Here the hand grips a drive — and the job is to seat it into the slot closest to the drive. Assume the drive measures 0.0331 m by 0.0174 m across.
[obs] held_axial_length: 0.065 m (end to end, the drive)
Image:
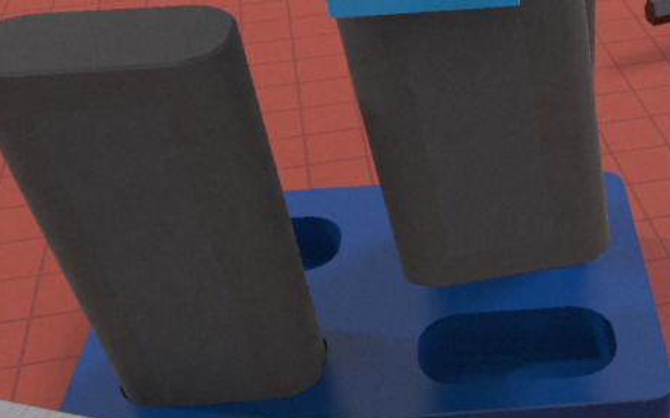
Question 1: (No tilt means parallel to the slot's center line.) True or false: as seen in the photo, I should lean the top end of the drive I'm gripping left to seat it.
False
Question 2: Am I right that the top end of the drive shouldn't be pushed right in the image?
No
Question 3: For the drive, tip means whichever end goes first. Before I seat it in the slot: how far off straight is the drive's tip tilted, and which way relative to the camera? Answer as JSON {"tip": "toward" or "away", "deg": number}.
{"tip": "toward", "deg": 10}
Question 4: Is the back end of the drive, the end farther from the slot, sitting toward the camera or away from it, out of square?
Away from it
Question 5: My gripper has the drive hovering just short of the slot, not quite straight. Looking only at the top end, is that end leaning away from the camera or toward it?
Away from the camera.
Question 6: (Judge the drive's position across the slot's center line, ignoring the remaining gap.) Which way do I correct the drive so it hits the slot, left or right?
right
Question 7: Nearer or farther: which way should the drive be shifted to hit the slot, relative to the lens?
Nearer
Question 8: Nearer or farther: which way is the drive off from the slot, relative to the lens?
Farther
